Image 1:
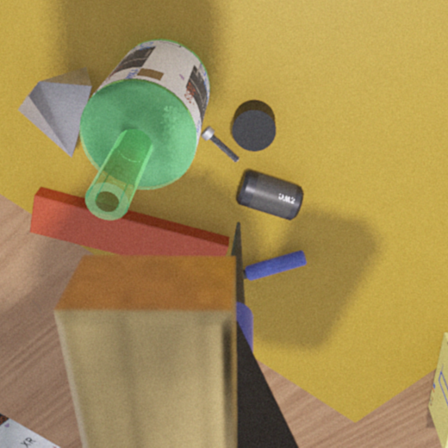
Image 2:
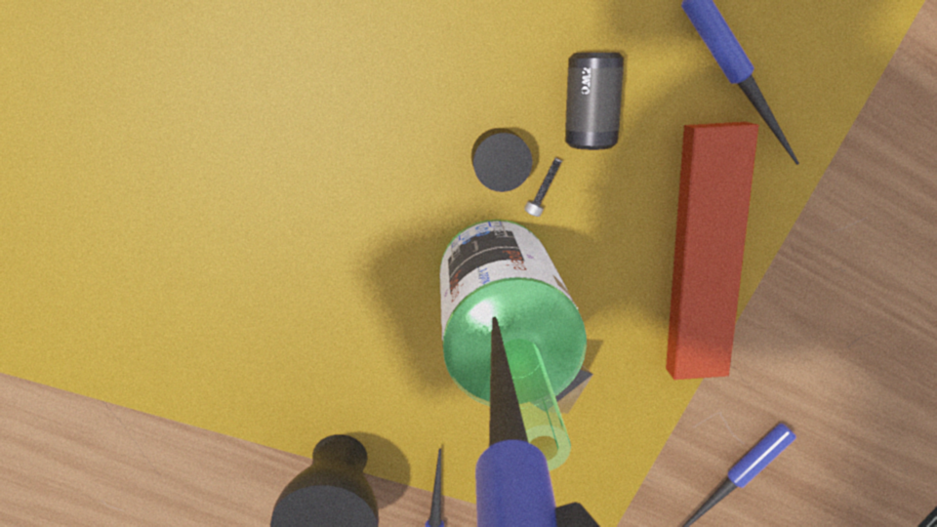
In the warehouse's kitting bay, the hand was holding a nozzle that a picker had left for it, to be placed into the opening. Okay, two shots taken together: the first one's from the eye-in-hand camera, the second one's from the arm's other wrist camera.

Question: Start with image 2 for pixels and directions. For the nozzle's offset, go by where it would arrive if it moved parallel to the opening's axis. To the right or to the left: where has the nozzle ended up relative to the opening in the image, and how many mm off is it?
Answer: To the left, 3.3 mm
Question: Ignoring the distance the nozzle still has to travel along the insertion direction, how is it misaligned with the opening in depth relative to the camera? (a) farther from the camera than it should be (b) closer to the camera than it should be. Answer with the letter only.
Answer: b
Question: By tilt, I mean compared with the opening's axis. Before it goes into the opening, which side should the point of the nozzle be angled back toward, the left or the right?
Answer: It should be angled back toward the left.
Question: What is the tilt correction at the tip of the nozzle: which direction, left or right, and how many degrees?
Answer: Left, 3°
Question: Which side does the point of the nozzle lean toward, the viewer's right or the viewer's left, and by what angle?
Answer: The viewer's right, 3°
